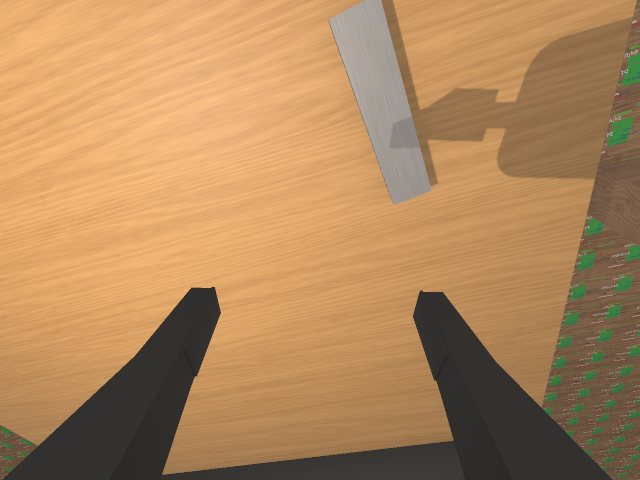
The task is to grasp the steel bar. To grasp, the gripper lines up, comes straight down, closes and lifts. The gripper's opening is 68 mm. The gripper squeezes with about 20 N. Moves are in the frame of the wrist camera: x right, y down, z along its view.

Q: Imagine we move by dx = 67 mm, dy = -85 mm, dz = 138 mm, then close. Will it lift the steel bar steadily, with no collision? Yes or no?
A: No

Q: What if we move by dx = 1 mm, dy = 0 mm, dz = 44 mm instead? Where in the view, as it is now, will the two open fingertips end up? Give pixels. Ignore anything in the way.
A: (250, 281) and (388, 284)

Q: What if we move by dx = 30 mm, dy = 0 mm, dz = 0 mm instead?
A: (306, 300) and (505, 303)

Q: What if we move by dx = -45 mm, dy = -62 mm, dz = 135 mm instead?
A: (220, 188) and (305, 189)

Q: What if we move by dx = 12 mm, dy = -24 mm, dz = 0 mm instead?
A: (252, 231) and (449, 235)

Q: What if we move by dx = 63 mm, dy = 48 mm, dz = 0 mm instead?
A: (402, 439) and (599, 442)

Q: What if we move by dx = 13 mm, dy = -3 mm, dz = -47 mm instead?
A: (199, 336) and (566, 342)

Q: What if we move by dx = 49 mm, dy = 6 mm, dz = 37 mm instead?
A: (350, 296) and (496, 299)
